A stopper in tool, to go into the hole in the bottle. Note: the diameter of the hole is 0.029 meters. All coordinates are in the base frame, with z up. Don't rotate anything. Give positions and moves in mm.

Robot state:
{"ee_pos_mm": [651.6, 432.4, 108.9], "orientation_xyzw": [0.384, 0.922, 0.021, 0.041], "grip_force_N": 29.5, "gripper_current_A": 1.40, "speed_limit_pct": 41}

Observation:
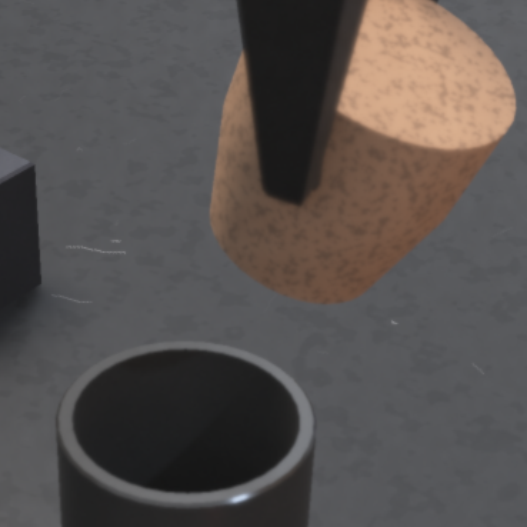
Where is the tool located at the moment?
[651.6, 432.4, 108.9]

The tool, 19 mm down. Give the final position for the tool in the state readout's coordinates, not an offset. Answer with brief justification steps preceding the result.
Now at [651.6, 432.4, 108.9]
Move by [0.0, 0.0, -19.0]
x: 651.6 + 0.0 = 651.6
y: 432.4 + 0.0 = 432.4
z: 108.9 - 19.0 = 89.9
Answer: [651.6, 432.4, 89.9]

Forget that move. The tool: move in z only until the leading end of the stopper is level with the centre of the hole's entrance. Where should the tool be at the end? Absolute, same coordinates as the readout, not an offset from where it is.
[651.6, 432.4, 83.9]
